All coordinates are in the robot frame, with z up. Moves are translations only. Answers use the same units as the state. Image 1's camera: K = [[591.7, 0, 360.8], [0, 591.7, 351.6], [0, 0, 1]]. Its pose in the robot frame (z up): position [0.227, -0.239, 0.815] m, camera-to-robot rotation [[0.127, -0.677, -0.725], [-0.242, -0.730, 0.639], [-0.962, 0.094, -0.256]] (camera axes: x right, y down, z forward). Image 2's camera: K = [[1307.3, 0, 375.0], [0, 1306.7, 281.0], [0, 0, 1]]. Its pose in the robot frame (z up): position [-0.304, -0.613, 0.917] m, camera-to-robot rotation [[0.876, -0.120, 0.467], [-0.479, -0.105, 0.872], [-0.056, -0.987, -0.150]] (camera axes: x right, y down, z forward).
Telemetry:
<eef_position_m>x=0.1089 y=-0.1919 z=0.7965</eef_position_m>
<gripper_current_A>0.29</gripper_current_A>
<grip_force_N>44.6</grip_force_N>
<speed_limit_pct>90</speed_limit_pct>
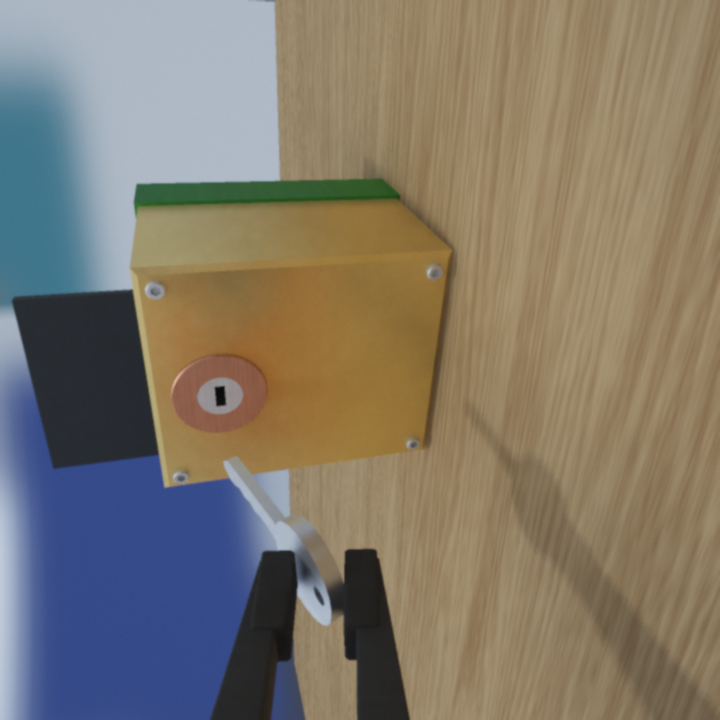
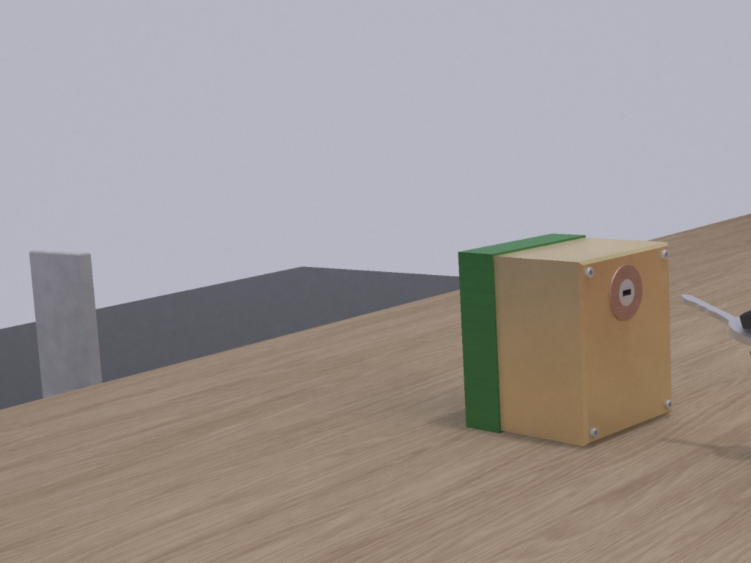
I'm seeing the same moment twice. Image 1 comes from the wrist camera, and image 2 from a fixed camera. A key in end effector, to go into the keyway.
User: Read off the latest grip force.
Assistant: 44.6 N

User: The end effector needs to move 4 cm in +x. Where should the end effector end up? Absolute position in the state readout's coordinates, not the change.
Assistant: x=0.1489 y=-0.1919 z=0.7965
